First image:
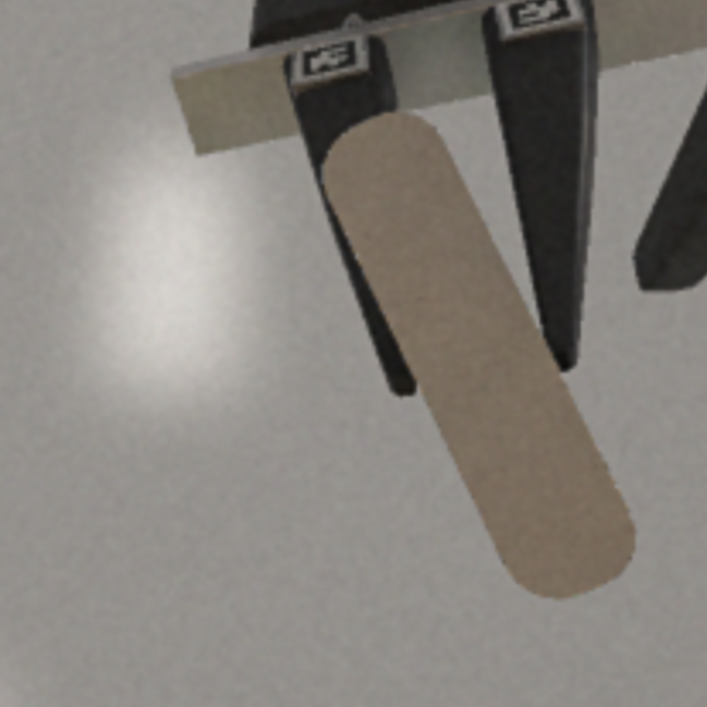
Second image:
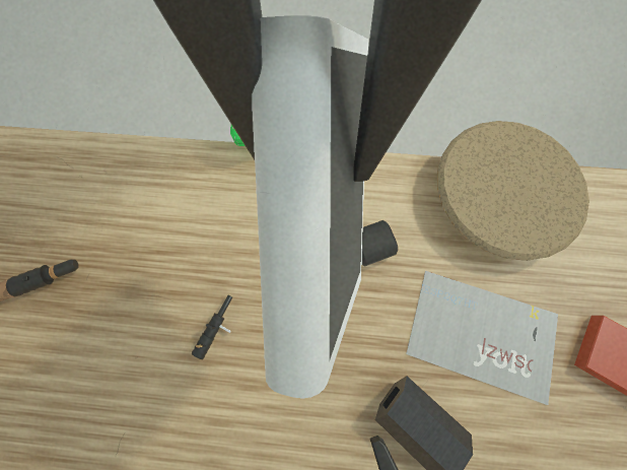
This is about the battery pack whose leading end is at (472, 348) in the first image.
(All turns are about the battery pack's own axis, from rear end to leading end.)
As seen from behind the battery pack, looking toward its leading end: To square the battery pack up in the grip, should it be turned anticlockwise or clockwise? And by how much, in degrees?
16° anticlockwise
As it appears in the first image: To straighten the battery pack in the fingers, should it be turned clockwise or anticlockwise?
clockwise
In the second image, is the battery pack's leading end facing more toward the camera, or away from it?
away
